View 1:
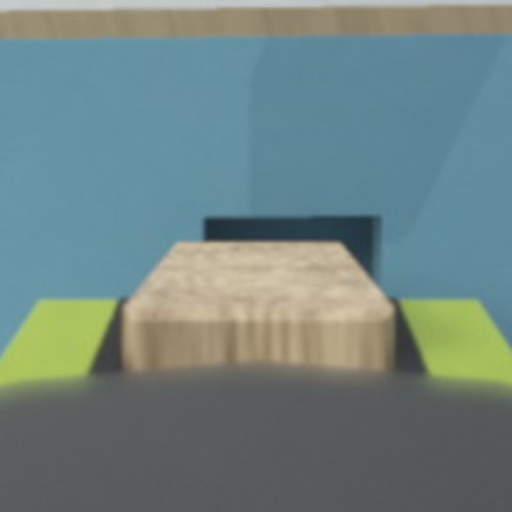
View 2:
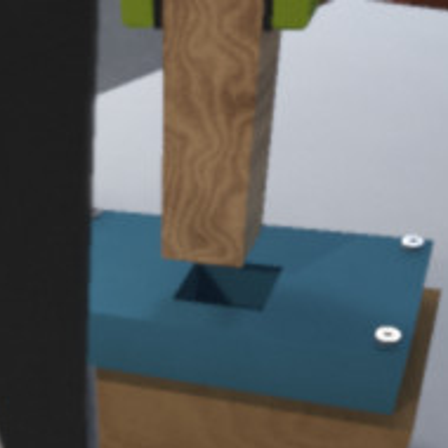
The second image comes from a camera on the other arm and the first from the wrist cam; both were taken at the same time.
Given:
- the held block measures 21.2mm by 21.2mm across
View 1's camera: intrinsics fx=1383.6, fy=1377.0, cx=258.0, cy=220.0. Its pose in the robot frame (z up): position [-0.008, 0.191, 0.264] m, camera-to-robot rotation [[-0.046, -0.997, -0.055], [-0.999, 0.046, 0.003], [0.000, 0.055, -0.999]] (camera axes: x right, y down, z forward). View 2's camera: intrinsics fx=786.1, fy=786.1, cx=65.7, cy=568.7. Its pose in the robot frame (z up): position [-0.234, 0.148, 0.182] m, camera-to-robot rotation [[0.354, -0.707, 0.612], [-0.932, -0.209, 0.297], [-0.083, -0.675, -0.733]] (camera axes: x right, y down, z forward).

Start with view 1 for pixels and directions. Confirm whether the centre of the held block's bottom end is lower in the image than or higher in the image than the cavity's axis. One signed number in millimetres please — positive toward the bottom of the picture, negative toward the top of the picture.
1.2
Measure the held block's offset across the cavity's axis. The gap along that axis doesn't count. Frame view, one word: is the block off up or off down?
down
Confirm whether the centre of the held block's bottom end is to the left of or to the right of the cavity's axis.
Left
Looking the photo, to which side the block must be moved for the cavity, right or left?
Right
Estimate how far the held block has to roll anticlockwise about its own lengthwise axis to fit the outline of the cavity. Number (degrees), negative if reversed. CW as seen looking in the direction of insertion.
1
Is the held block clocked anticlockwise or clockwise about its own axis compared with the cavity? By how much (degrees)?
Clockwise, 1°
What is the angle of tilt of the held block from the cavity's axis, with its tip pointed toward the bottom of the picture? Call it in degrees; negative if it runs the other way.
0
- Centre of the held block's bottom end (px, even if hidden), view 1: [258, 322]
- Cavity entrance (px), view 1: [293, 304]
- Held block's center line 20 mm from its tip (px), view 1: [258, 344]
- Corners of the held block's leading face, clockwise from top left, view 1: [183, 248], [333, 248], [332, 396], [184, 396]
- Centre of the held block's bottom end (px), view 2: [212, 246]
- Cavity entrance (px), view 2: [228, 282]
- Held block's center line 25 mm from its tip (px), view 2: [217, 145]
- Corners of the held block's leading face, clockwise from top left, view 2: [188, 226], [257, 233], [238, 267], [165, 259]
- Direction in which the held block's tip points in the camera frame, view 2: [0.08, 0.68, 0.73]
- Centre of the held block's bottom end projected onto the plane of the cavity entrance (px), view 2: [210, 282]
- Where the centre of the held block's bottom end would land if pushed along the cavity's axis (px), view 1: [258, 313]
